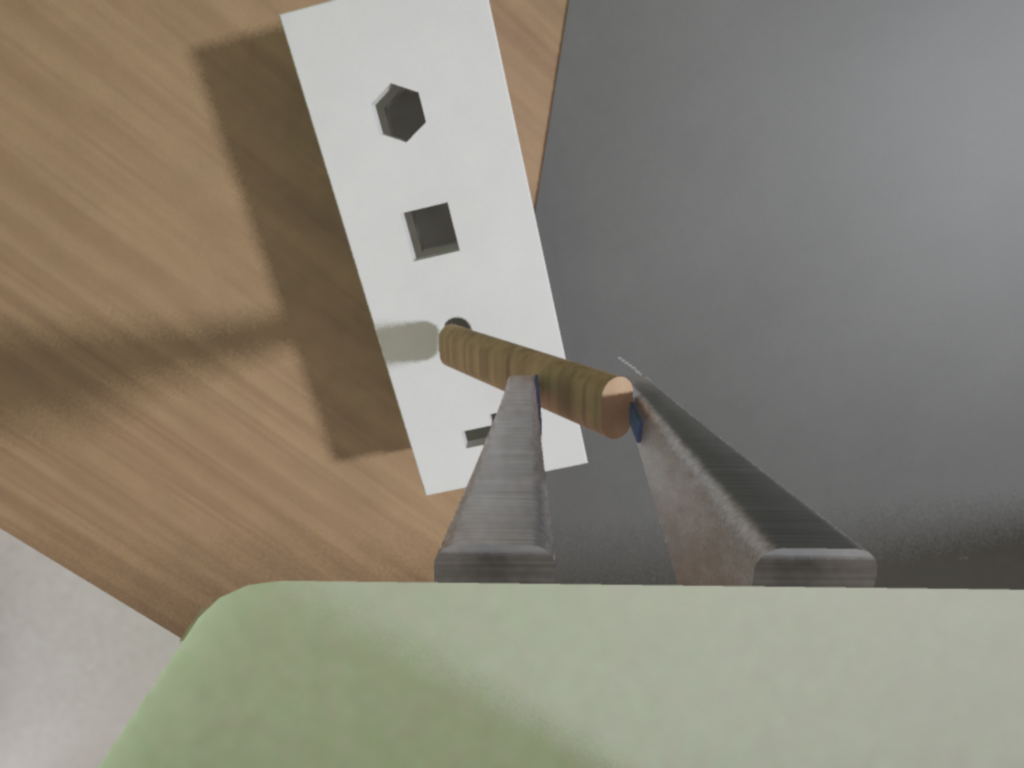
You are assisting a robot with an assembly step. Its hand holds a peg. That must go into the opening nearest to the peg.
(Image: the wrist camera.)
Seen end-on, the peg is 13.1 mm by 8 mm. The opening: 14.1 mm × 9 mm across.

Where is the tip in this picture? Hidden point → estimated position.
[451, 345]

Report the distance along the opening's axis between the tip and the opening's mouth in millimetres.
10.2 mm

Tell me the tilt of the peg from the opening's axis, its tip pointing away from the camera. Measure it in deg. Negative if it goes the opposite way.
16

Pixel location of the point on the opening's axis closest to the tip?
[455, 348]

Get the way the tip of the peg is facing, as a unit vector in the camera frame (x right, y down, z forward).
[-0.49, -0.21, 0.84]

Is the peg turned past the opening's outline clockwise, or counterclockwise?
clockwise

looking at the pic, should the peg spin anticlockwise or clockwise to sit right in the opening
anticlockwise

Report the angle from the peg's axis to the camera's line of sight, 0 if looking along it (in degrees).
26 degrees

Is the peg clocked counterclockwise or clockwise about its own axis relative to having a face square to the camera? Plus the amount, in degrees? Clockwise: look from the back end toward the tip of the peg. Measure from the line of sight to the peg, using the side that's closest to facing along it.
Counterclockwise, 25 degrees

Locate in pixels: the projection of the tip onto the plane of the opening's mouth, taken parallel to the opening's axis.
[454, 336]

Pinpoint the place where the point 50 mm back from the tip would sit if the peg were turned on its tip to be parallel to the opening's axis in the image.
[431, 405]
